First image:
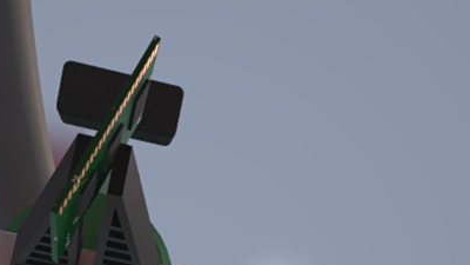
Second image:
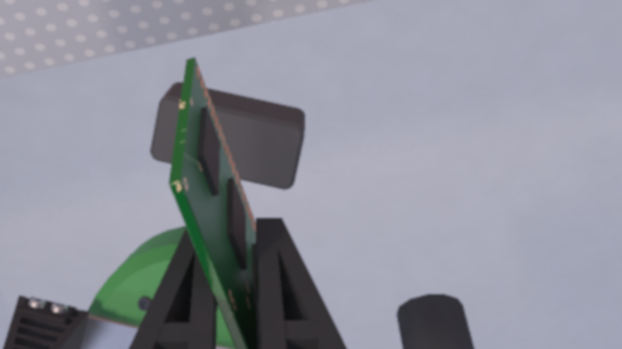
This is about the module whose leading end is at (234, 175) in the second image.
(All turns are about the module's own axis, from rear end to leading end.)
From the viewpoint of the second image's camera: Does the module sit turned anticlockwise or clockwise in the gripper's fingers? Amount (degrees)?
17° anticlockwise

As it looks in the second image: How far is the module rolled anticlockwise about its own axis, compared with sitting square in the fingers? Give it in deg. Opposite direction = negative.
+17

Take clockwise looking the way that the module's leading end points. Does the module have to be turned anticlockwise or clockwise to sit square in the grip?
Clockwise

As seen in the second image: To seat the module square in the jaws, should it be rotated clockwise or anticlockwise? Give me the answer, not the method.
Clockwise

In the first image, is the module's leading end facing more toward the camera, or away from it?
Toward
